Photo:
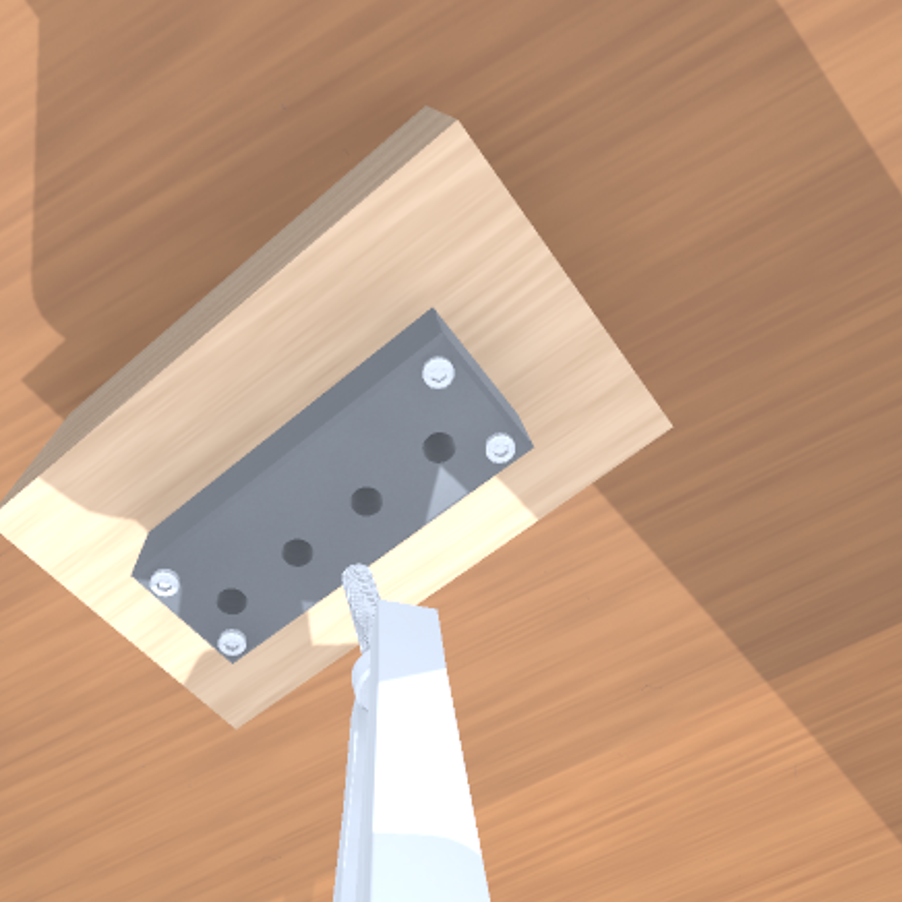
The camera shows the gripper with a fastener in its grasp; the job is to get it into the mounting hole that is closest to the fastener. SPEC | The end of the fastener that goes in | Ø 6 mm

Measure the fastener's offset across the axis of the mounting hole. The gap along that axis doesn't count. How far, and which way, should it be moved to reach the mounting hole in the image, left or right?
2.7 mm right
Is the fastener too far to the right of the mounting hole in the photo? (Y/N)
N
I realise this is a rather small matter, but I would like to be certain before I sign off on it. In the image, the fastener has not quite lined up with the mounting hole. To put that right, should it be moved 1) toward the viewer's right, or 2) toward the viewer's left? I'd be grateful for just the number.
1
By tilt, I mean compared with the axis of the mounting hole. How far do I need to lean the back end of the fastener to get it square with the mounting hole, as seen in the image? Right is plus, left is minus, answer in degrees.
-8.9°
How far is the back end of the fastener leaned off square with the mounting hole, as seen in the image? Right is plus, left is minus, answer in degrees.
8.9°
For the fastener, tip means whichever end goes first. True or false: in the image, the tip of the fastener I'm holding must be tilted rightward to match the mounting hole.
True
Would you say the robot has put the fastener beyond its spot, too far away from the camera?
Yes
